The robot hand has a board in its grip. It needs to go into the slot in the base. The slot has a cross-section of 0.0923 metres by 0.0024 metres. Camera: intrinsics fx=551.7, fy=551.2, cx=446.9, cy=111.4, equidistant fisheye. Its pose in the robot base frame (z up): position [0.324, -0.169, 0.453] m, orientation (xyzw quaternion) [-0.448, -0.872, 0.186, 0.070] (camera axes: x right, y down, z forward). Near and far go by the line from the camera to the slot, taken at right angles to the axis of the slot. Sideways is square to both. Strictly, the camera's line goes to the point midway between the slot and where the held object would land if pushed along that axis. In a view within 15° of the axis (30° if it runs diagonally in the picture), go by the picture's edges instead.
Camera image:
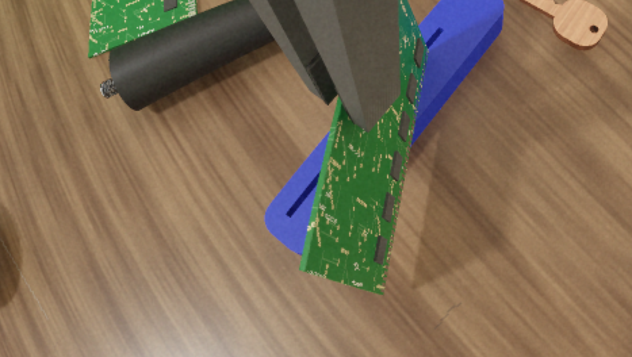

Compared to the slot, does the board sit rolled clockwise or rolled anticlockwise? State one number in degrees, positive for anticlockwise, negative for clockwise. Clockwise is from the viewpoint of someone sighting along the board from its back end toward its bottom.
27

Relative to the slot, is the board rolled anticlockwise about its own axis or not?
Yes

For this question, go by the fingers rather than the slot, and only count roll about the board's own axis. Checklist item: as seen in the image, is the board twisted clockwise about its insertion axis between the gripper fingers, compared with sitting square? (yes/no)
No

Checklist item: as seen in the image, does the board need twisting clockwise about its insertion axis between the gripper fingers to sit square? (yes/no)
Yes

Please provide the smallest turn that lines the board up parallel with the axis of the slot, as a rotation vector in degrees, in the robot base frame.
[-6, -4, 0]

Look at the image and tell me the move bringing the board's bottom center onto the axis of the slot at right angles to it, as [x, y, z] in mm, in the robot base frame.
[-6.6, -22.8, 0.0]

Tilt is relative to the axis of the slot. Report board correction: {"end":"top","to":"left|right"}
{"end":"top","to":"right"}

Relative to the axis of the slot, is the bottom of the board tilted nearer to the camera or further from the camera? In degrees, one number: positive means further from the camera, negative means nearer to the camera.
-4

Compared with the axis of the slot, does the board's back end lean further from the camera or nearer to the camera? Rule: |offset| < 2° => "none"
Further

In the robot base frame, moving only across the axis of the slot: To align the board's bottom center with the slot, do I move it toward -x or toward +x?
-x

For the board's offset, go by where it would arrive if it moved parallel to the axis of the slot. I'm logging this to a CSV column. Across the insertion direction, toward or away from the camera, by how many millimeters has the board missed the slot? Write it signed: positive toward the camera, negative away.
23.2

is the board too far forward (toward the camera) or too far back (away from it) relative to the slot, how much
too far forward, 23.2 mm
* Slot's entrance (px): [367, 117]
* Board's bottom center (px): [405, 165]
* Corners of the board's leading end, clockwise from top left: [423, 56], [428, 57], [384, 288], [380, 287]
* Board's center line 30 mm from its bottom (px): [381, 135]
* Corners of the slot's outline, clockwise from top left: [436, 29], [441, 32], [292, 214], [288, 210]
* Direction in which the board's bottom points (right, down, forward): [0.17, 0.39, 0.90]
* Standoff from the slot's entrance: 0.6 mm
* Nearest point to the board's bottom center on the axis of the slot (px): [367, 117]
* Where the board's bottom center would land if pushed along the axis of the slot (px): [405, 166]
